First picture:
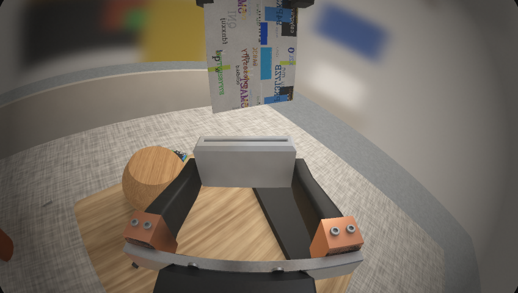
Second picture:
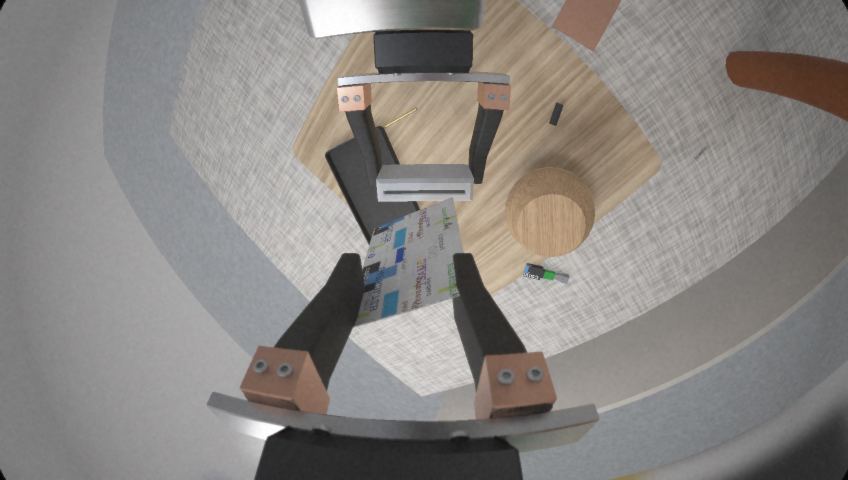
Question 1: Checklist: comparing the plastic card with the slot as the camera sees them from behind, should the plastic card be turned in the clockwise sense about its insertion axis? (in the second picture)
Yes
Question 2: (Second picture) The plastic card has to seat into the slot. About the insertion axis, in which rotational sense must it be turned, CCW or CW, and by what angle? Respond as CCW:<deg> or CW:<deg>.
CW:23
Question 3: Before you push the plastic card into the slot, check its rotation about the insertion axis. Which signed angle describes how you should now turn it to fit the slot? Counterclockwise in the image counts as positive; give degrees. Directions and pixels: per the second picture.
-23°
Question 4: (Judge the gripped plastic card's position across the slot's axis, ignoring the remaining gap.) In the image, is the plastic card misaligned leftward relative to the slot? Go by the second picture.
Yes
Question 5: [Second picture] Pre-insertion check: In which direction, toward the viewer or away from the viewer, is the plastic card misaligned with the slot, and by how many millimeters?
Away from the viewer, 5.9 mm
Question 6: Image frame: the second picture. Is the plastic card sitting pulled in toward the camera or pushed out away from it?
Pushed out away from the camera, 5.9 mm.
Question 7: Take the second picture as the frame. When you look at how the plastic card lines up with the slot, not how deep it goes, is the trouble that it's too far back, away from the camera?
Yes
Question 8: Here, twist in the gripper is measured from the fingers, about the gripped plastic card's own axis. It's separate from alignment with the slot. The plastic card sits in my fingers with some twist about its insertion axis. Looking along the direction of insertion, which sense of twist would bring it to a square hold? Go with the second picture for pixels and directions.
Clockwise
